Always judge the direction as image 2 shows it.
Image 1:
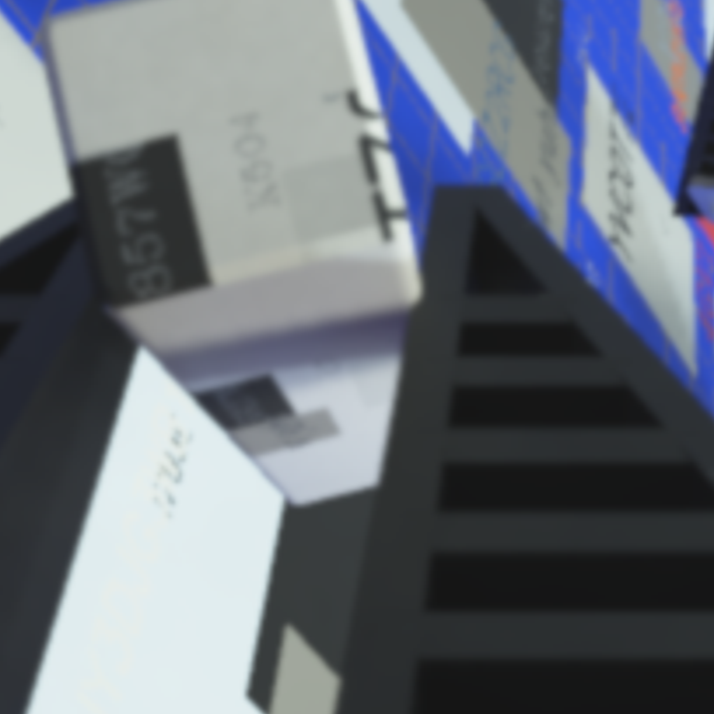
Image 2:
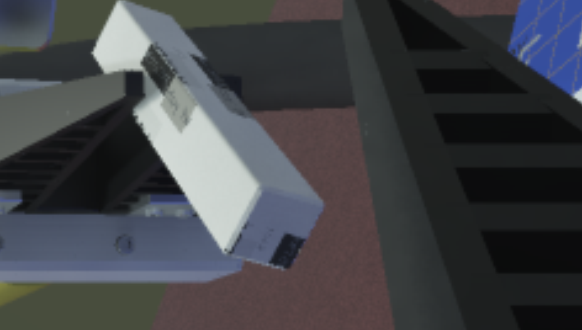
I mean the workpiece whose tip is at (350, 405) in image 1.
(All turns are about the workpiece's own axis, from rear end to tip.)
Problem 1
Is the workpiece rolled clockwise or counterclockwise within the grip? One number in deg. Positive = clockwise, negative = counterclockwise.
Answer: 15
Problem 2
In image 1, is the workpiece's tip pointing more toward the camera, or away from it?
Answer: away
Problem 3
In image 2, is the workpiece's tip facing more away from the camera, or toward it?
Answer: toward
